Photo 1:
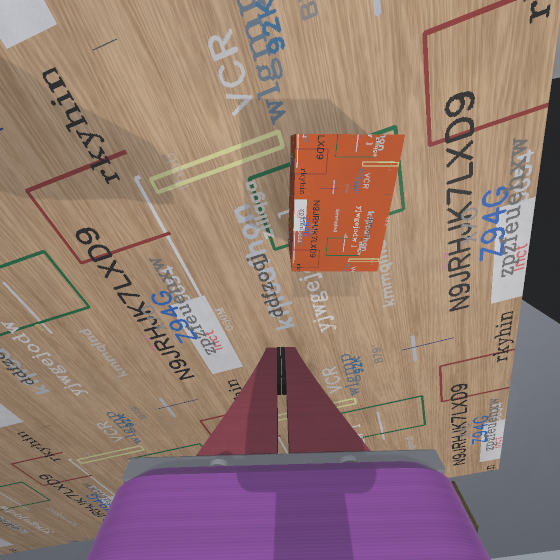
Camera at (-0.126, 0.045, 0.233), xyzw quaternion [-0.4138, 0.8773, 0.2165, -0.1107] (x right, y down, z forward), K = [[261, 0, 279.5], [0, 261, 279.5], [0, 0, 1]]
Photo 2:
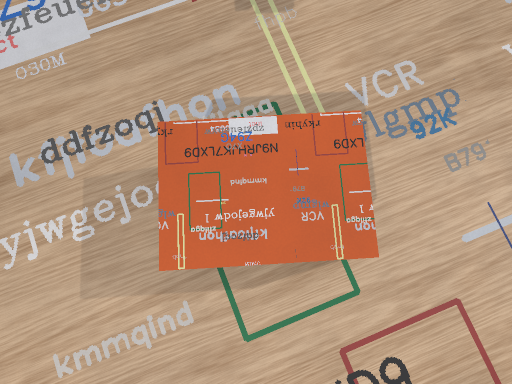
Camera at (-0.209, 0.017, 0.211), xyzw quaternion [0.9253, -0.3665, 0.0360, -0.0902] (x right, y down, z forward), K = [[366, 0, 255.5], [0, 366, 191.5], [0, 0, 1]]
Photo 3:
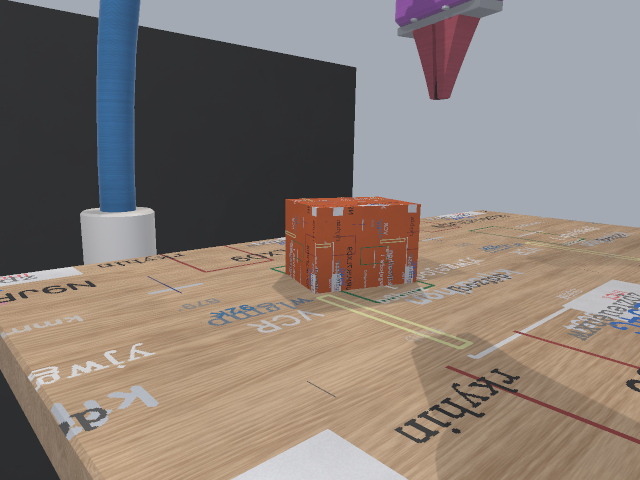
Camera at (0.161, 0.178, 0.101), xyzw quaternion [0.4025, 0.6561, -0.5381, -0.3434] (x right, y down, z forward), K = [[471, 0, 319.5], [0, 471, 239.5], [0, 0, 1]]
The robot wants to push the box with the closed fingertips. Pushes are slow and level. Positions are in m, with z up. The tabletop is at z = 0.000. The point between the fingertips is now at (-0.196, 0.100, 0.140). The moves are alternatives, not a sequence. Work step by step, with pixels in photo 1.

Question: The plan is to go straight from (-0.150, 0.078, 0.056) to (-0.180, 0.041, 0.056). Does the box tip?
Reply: Center of mass: (332, 201)
Path: (260, 206) to (330, 206)
The push is 0.056 m up, and the edge of the base is 0.031 m past the center of mass.
Tipping takes table friction over about 0.6, and most tables have less.
Answer: No.

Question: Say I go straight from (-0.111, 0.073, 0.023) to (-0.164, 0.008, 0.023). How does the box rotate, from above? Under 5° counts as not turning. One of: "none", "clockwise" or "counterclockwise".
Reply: Center of mass: (332, 201)
Path: (231, 149) to (347, 150)
Looking along the push, its line passes 0.034 m left of the center of mass.
Pushing on the left turns it clockwise.
Answer: clockwise

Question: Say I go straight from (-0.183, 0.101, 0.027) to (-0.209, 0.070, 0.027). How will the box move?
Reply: Center of mass: (332, 201)
Path: (266, 247) to (315, 247)
Looking along the push, its line passes 0.039 m right of the center of mass.
Pushing on the right turns it counterclockwise.
Answer: It slides, and turns counterclockwise by about 35° (seen from above).

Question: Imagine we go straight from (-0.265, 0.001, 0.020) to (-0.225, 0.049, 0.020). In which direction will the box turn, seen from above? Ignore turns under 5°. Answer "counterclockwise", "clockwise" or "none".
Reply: Center of mass: (332, 201)
Path: (416, 244) to (344, 244)
Looking along the push, its line passes 0.039 m left of the center of mass.
Pushing on the left turns it clockwise.
Answer: clockwise
